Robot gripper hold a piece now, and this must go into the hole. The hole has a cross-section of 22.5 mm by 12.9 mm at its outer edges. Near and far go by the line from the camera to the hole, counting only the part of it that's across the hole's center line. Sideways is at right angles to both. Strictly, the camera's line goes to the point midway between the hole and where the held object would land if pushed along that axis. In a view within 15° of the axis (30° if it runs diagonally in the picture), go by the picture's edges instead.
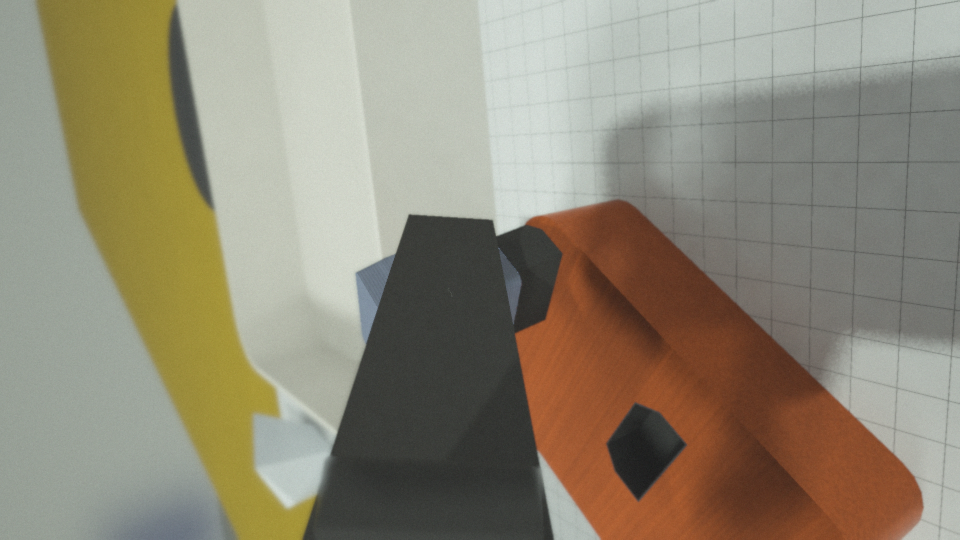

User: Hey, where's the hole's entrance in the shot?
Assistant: [640, 448]

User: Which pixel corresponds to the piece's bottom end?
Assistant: [538, 268]

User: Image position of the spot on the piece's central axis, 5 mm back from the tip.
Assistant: [518, 276]

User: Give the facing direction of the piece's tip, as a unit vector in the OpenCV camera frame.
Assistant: [0.86, -0.35, 0.37]

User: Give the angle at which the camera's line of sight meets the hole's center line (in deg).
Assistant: 49

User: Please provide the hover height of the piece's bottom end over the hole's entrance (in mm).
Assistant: 10.9

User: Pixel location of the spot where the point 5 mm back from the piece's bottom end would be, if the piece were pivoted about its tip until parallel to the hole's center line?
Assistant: [519, 272]

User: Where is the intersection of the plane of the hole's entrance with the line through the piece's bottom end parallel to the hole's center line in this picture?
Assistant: [575, 258]

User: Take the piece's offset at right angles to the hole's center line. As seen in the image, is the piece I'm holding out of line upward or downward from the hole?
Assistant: upward

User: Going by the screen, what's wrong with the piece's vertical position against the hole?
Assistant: It's high

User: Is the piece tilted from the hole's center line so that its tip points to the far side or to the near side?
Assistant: near side

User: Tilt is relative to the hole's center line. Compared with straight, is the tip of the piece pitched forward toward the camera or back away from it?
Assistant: The tip is pitched forward toward the camera.

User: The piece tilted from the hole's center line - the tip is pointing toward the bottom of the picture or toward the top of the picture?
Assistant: up
